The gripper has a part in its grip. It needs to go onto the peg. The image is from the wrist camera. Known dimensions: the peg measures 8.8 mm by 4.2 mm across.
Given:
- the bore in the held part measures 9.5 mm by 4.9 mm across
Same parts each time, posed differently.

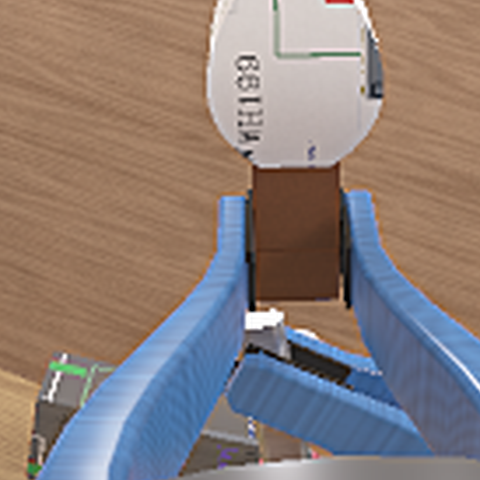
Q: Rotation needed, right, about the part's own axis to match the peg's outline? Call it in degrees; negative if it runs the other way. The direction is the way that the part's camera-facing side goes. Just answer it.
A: 0
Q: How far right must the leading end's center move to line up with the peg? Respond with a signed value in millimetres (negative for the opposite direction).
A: -7.7
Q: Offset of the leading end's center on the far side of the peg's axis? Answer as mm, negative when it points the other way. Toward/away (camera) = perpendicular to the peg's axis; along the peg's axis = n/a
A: -1.0
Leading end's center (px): [297, 287]
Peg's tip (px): [255, 320]
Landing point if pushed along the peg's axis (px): [302, 313]
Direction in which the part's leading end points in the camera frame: [0.04, 0.90, 0.43]
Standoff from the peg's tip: 4.9 mm

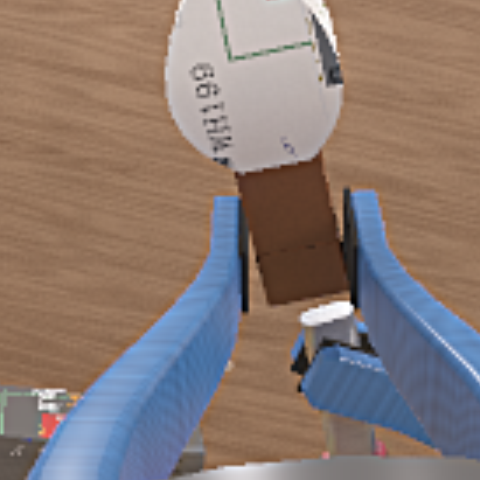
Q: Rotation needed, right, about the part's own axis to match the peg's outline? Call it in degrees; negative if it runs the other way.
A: 12
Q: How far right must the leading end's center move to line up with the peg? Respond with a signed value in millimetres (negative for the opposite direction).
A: 2.0
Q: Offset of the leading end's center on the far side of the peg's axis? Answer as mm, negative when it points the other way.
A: 0.9
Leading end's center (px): [308, 286]
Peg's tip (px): [326, 313]
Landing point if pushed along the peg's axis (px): [313, 312]
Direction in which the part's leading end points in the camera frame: [0.23, 0.89, 0.39]
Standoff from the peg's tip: 5.0 mm

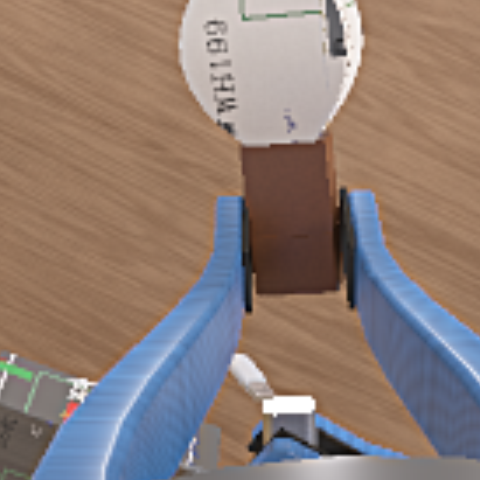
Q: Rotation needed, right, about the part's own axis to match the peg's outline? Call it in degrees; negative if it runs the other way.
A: 11
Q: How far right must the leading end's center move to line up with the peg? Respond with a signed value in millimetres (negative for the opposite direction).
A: -2.3
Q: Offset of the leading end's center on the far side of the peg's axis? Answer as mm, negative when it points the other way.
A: 2.9
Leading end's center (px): [301, 286]
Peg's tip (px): [289, 405]
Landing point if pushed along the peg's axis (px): [303, 394]
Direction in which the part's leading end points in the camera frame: [0.11, 0.98, 0.18]
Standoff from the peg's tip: 21.1 mm

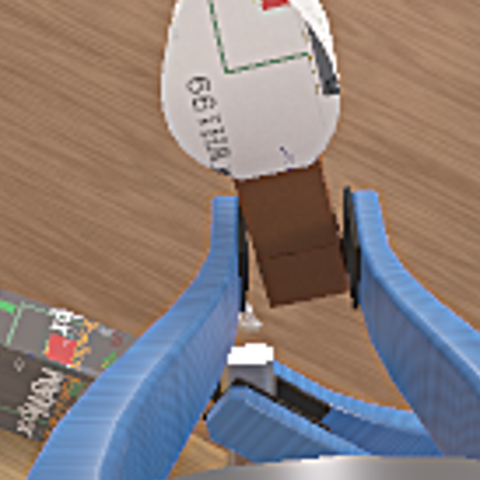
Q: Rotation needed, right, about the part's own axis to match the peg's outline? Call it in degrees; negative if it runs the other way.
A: 0
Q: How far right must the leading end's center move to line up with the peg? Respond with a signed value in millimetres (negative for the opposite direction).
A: -10.4
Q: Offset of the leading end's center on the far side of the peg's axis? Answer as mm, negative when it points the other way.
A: 4.1
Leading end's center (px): [310, 286]
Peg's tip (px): [246, 354]
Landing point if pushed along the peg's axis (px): [310, 336]
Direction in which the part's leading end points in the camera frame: [0.24, 0.86, 0.44]
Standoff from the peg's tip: 10.2 mm

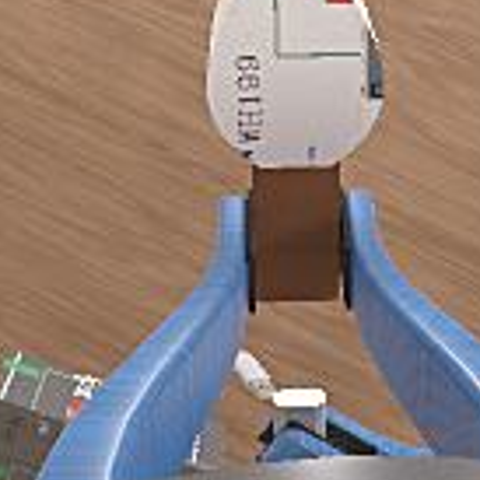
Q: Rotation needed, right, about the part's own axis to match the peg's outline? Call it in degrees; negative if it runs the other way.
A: 0
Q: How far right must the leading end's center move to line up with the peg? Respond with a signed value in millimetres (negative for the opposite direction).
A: 0.0
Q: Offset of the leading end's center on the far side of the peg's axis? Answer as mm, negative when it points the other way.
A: 0.0
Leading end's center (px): [297, 287]
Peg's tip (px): [299, 397]
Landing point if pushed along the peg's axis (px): [299, 397]
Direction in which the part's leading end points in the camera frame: [0.04, 0.90, 0.43]
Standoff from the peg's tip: 21.9 mm

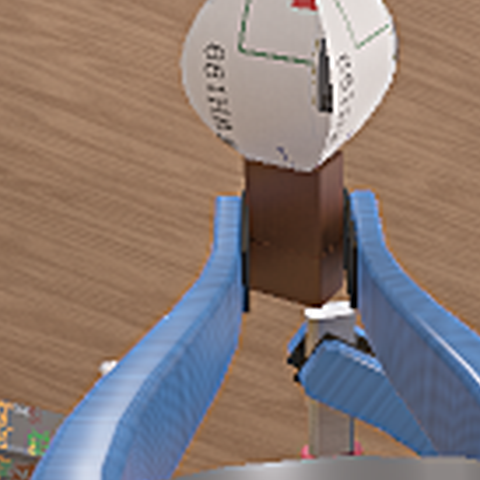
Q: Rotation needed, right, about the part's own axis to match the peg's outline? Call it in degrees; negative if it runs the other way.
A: 44
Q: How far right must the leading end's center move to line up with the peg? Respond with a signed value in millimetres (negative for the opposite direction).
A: 5.5
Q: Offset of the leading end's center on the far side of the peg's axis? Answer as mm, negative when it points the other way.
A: -11.3
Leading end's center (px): [296, 287]
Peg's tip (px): [330, 310]
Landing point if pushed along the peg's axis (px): [297, 347]
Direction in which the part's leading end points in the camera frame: [0.04, 0.90, 0.43]
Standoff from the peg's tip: 11.4 mm
